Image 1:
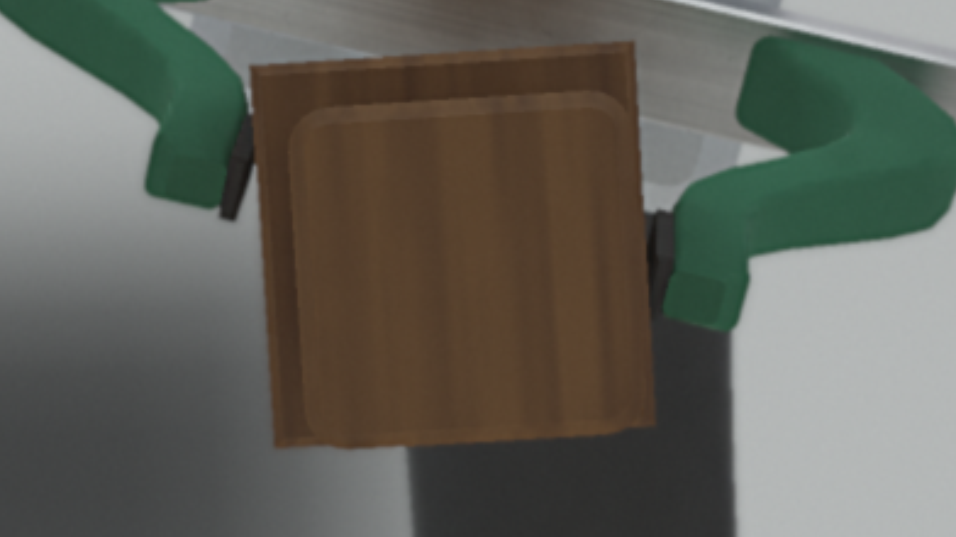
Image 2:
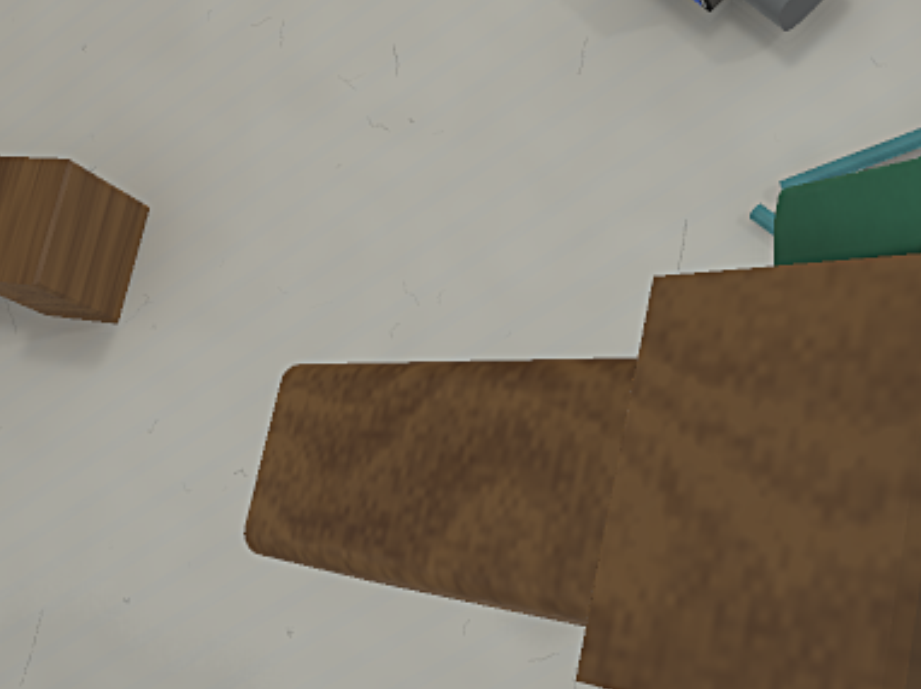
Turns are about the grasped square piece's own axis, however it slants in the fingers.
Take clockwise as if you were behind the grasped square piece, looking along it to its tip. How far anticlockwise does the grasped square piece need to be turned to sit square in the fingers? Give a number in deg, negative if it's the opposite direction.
16.7
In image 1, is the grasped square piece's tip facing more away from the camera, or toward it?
toward
